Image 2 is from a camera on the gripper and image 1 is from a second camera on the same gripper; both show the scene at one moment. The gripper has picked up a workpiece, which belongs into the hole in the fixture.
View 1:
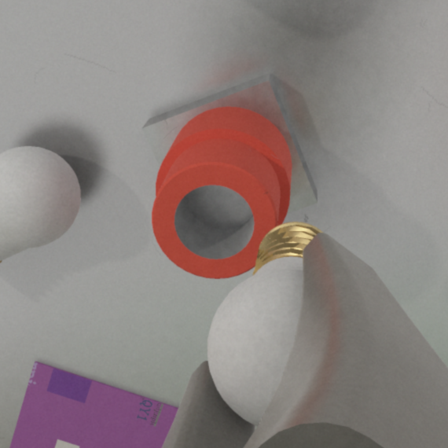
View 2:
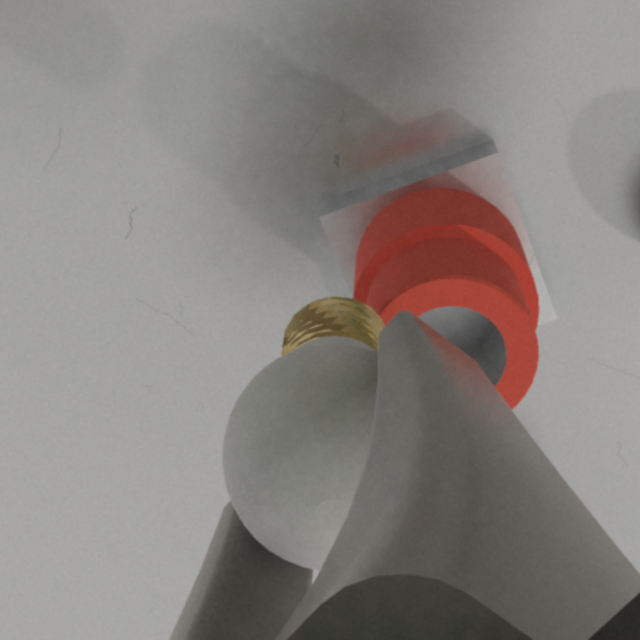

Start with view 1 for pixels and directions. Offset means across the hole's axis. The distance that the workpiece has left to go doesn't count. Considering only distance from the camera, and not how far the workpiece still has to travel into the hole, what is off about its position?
It is too far from the camera

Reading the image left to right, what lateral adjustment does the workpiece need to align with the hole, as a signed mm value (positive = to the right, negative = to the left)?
-15.6 mm

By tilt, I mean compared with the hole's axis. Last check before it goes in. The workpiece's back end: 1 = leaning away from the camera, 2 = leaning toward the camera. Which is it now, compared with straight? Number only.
1

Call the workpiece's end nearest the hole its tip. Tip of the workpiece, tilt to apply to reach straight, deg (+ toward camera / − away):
-3°
